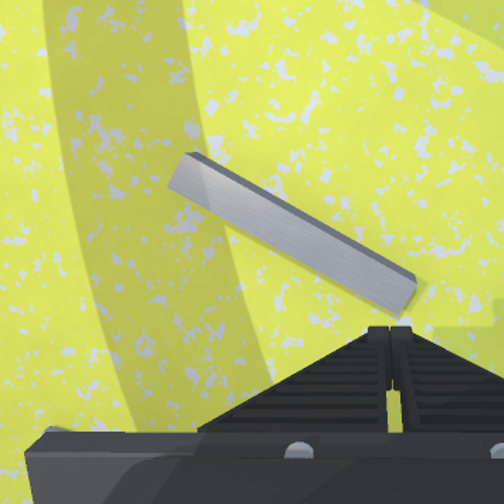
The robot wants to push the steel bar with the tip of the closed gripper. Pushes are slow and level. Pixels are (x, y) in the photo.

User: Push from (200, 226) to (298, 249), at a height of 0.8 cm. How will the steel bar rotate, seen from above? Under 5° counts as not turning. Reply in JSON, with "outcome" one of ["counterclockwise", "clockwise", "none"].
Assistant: {"outcome": "none"}
